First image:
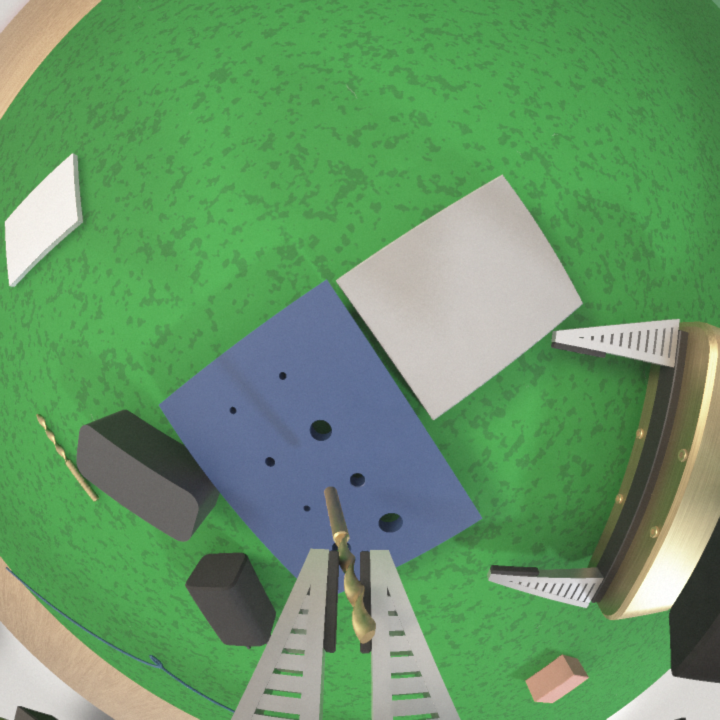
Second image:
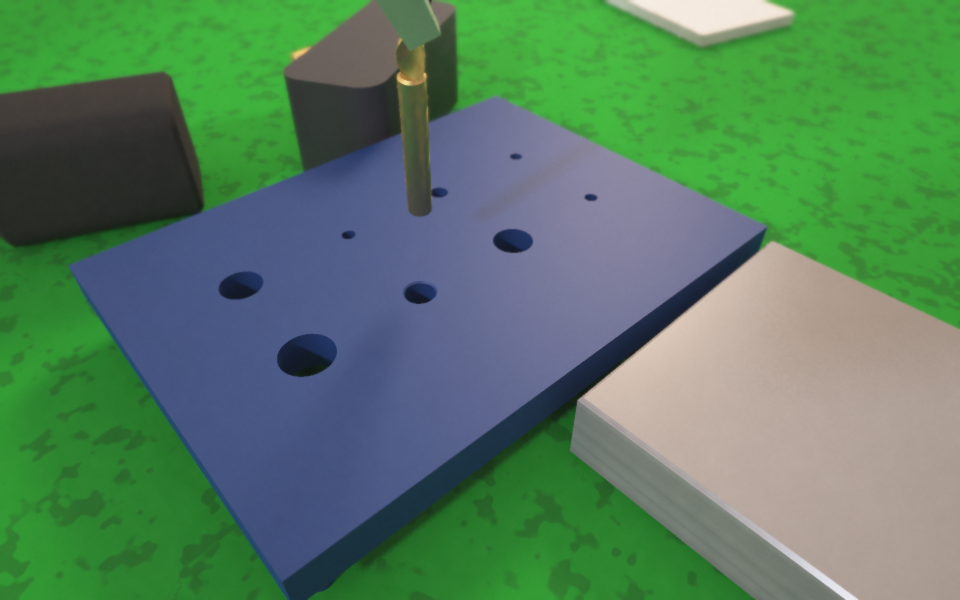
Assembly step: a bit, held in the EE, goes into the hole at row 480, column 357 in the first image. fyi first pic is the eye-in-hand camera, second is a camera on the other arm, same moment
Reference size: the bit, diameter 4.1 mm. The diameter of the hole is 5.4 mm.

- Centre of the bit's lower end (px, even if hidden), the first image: (330, 491)
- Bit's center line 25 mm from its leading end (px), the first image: (341, 536)
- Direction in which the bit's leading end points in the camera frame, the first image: [-0.18, -0.10, 0.98]
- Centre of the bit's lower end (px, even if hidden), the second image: (420, 209)
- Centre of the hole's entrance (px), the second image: (419, 292)
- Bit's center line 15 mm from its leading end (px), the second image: (415, 138)
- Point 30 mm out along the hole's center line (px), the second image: (407, 131)
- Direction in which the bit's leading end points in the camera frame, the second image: [-0.02, 0.61, 0.79]
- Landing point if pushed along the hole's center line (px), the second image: (423, 260)
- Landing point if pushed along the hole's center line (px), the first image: (333, 476)
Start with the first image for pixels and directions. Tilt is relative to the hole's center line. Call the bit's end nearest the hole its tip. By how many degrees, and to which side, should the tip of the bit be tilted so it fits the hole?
10° to the right
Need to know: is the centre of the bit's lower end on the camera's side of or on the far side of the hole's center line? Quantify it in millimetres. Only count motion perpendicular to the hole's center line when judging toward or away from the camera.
1 mm to the camera's side
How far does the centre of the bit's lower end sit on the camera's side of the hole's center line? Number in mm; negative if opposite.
1
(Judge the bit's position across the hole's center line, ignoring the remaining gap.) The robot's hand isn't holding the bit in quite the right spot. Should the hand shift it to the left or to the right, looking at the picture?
It should shift it to the right.
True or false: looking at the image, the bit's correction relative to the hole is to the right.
True
